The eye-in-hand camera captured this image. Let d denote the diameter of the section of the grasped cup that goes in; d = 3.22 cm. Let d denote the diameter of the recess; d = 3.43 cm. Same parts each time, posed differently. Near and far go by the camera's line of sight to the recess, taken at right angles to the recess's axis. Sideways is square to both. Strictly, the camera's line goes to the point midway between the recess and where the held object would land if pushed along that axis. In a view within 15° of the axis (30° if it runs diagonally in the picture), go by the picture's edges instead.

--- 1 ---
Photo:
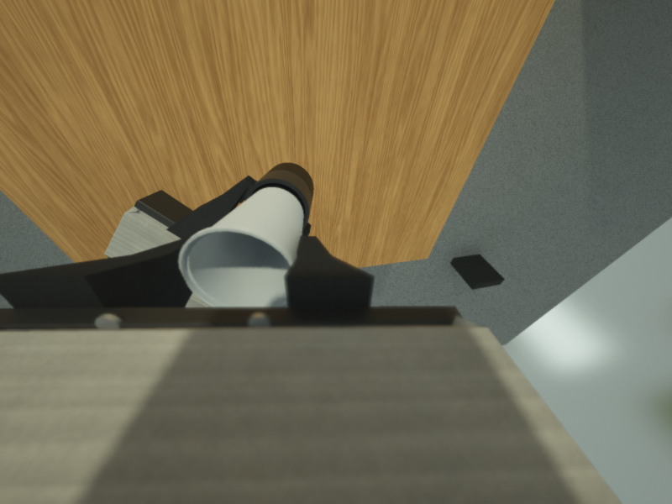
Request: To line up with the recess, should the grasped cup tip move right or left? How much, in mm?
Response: 0 mm

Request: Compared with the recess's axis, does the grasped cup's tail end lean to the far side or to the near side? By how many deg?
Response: 6 degrees to the far side

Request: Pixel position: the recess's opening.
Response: (277, 211)

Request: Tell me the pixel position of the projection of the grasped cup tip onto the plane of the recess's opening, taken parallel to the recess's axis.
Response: (277, 211)

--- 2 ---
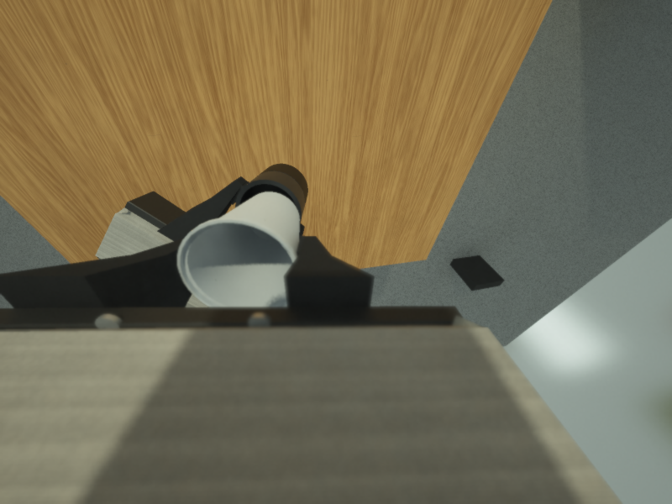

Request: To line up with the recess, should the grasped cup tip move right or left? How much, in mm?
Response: 4 mm left

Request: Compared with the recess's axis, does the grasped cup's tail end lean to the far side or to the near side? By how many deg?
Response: 0 degrees

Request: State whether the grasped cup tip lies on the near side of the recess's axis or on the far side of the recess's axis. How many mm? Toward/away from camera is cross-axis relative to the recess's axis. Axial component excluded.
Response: 1 mm to the far side

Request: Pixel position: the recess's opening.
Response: (268, 212)

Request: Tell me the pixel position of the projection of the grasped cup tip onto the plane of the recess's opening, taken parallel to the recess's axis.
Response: (273, 217)

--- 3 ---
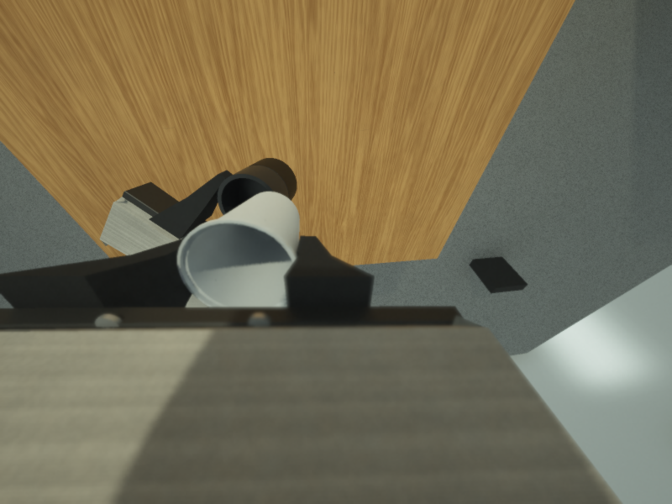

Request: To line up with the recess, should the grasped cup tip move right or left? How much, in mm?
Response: 18 mm left

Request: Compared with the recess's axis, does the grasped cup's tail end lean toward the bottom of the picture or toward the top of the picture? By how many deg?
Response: 1 degree up

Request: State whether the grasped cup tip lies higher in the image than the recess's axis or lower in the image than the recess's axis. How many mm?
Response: 4 mm lower

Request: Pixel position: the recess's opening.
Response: (248, 205)

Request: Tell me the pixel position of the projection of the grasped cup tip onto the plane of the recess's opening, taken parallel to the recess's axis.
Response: (277, 212)

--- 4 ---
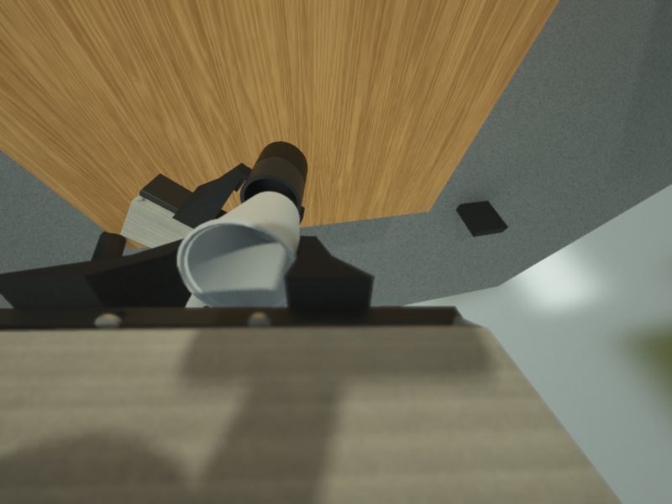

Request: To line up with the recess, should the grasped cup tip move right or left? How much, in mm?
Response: 4 mm left

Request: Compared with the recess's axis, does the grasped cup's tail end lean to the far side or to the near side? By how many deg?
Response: 14 degrees to the near side

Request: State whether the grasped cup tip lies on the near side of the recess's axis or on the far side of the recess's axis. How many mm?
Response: 2 mm to the near side

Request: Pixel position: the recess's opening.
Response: (271, 203)

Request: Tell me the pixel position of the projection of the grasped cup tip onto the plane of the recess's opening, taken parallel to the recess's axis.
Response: (277, 202)

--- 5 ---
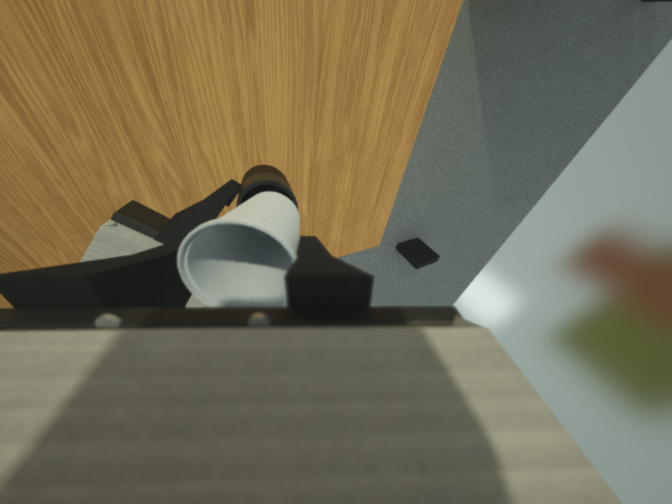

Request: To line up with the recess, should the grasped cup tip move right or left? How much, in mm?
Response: 2 mm left

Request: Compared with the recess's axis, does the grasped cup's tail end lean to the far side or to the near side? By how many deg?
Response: 0 degrees

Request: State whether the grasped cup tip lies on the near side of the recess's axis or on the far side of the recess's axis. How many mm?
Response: 1 mm to the near side

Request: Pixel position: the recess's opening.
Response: (268, 210)

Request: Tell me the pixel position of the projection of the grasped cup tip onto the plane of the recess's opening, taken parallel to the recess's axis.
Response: (271, 209)

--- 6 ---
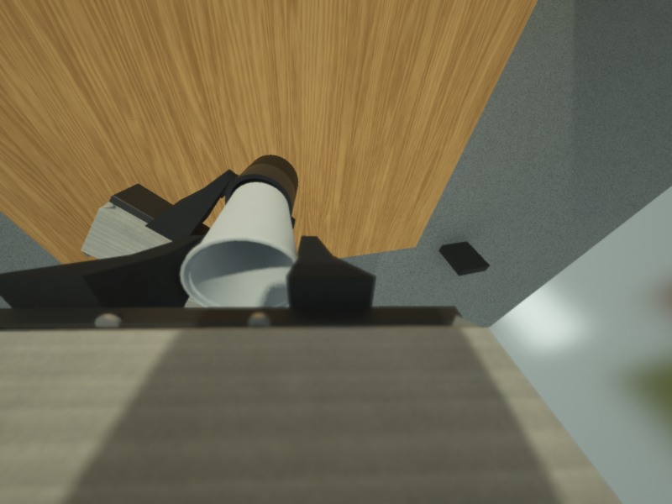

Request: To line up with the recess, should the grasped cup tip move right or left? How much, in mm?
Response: 1 mm left

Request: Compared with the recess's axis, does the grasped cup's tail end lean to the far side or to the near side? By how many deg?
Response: 3 degrees to the far side

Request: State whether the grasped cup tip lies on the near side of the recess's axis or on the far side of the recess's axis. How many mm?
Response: 2 mm to the near side

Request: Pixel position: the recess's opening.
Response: (259, 207)

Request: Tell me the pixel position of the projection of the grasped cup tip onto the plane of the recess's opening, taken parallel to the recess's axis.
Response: (262, 205)

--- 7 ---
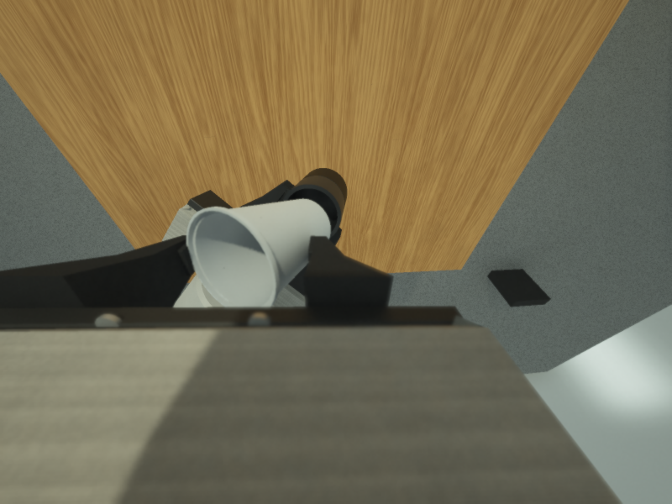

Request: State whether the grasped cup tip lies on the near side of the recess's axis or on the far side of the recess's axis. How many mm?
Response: 2 mm to the far side

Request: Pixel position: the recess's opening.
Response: (310, 215)

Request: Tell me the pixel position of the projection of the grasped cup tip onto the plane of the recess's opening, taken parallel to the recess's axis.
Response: (310, 218)

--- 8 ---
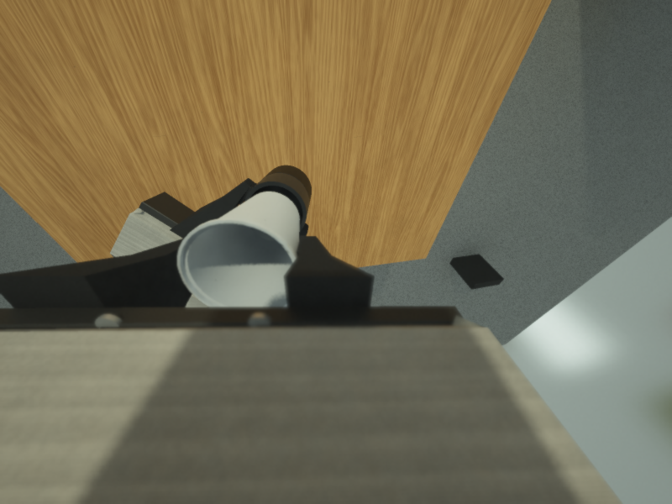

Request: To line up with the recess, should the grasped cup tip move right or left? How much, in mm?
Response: 0 mm

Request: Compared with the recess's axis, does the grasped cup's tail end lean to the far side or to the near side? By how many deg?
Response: 0 degrees

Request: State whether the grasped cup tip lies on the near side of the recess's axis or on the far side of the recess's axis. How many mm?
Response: 0 mm

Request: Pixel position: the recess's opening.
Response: (275, 212)

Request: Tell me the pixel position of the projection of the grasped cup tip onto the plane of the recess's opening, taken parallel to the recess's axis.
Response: (275, 212)
